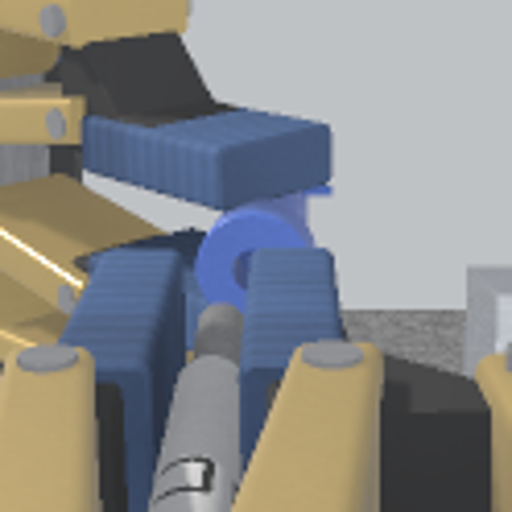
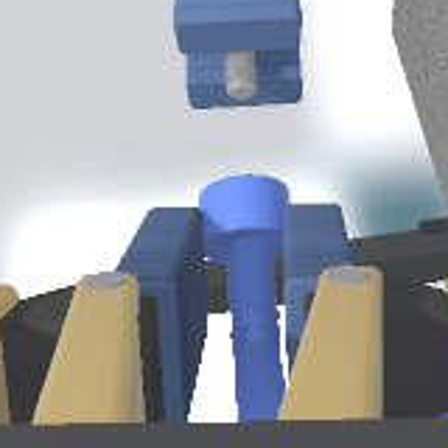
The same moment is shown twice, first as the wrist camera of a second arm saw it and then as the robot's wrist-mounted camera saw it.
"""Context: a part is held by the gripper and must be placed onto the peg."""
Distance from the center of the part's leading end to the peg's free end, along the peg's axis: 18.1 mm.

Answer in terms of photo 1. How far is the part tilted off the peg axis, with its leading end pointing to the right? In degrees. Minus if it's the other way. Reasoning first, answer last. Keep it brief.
Leading end at (253, 270)
30 mm back along its center line: (275, 218)
If it were straight, that would be at (259, 209)
The difference has a component of 17.0 px to the right
At about 6.73 px/mm, that's 17.0 / 6.73 = 2.5 mm
Its rear end leans asin(2.5 / 30) = 5° that way, so its leading end points to the left
=> -5
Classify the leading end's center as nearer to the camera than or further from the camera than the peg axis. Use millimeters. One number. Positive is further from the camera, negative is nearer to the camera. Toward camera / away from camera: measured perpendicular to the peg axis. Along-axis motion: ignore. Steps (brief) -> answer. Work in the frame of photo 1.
Photo 1: leading end at (253, 270), peg at (222, 322)
Photo 2: leading end at (243, 194), peg at (241, 93)
Let g be the gap along the axis, d the offset away from photo 1's camera, and s the offset to the right in photo 1
s ≈ 2.8 mm
In photo 1 it looks 6.9 mm out along the axis: 0.34 g - 0.94 d + 0.03 s = 6.9
In photo 2 it looks 16.1 mm out along the axis: 0.79 g - 0.12 d + 0.6 s = 16.1
Solving: g = 18.1 mm, d = -0.7 mm
=> -0.7
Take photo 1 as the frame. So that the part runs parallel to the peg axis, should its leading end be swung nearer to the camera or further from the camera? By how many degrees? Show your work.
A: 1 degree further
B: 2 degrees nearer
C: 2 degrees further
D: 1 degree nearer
Leading end at (253, 270)
30 mm back along its center line: (275, 218)
If it were straight, that would be at (259, 209)
The difference has a component of 7.1 px further from the camera
At about 6.52 px/mm, that's 7.1 / 6.52 = 1.1 mm
Its rear end leans asin(1.1 / 30) = 2° that way, so its leading end points nearer to the camera
=> C
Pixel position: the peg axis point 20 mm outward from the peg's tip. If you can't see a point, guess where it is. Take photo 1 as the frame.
(231, 267)
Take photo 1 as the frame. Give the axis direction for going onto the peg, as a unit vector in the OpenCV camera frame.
[-0.03, 0.18, -0.98]
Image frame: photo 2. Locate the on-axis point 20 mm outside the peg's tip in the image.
(243, 195)
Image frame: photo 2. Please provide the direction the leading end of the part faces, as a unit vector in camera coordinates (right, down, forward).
[-0.08, -0.86, 0.50]
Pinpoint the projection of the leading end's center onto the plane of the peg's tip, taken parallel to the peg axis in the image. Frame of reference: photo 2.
(241, 104)
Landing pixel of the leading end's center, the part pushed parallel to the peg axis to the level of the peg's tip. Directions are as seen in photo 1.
(249, 320)
